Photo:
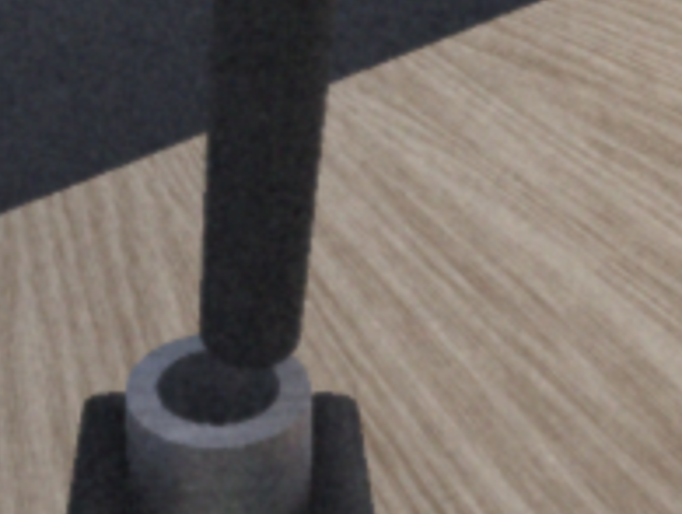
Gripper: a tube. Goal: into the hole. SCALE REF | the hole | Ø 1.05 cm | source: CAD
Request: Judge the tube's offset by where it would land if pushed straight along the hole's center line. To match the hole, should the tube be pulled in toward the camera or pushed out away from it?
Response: Pulled in
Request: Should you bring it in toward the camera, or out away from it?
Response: In toward the camera
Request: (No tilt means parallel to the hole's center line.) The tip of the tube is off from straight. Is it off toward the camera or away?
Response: away
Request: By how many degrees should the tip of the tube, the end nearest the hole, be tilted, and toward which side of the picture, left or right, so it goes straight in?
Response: 3.2° to the right
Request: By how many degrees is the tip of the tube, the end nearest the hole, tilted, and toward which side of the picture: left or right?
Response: 3.2° to the left
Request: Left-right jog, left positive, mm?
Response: 3 mm
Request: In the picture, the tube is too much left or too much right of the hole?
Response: Too much right
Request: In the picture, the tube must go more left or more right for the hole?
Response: More left
